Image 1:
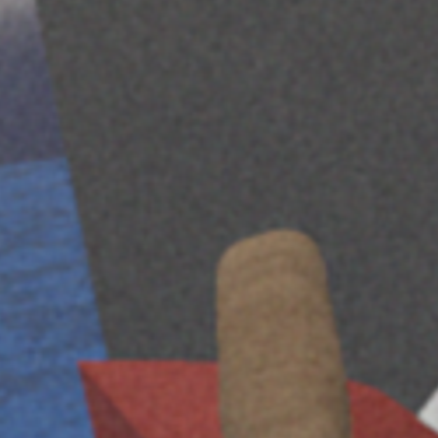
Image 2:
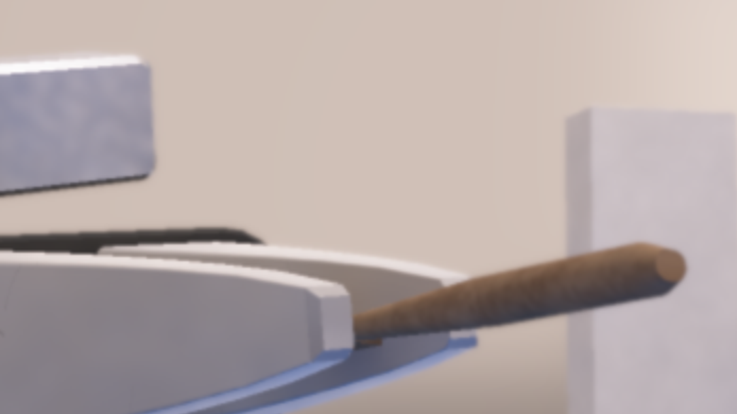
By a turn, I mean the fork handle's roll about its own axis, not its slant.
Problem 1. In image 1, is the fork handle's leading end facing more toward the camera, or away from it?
Away
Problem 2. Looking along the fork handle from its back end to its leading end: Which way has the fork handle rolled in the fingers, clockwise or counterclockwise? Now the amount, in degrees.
11 degrees counterclockwise
